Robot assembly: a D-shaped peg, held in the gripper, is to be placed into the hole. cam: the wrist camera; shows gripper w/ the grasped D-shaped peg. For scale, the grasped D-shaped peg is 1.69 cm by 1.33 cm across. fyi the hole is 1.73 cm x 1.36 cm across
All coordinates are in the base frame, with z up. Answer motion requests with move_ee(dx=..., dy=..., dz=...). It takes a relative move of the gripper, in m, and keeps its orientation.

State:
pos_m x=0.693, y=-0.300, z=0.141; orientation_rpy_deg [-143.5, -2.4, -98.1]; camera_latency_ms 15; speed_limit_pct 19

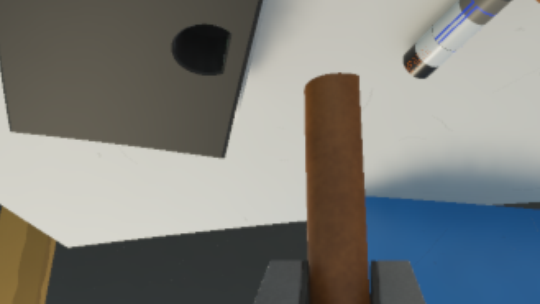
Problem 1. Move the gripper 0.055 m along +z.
move_ee(dx=0.000, dy=0.000, dz=0.055)
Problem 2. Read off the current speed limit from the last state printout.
19%
